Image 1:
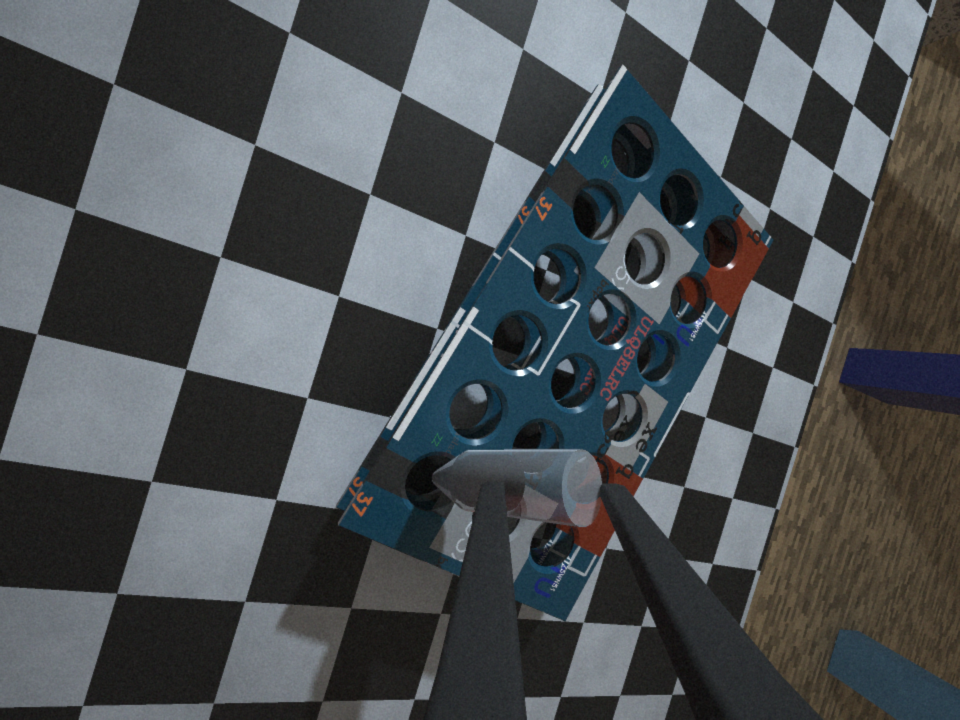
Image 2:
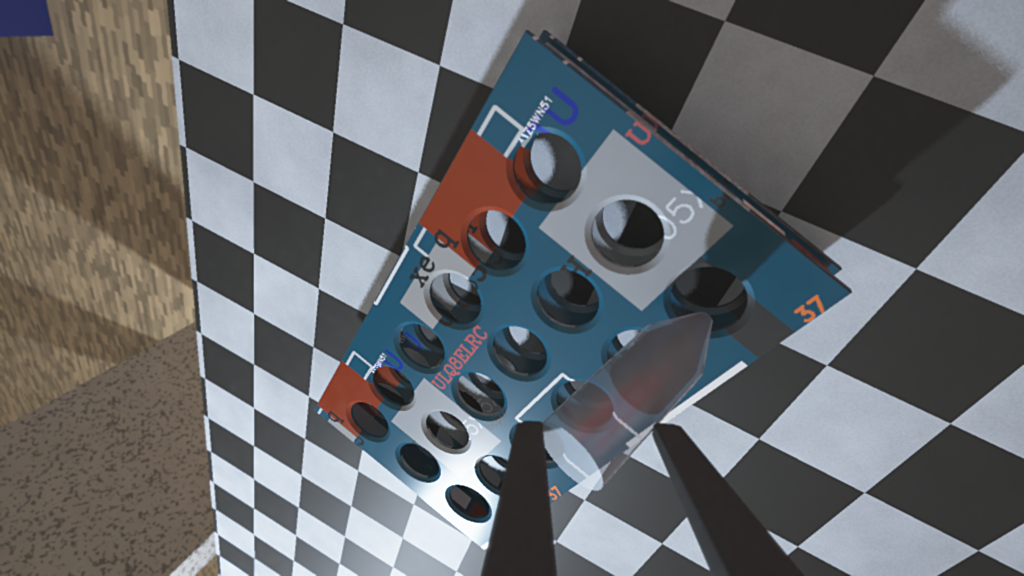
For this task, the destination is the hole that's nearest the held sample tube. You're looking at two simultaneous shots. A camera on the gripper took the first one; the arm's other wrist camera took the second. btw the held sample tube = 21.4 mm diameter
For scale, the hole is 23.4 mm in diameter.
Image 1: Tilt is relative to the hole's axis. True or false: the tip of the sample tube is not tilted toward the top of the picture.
True
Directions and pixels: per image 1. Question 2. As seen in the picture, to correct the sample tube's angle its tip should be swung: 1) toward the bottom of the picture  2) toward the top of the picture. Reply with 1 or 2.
2
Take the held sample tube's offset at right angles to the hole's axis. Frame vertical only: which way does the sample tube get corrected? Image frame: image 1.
Toward the bottom
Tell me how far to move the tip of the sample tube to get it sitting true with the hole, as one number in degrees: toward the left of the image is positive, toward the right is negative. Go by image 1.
-25°
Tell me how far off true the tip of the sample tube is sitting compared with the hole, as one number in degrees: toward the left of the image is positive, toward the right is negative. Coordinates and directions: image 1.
25°
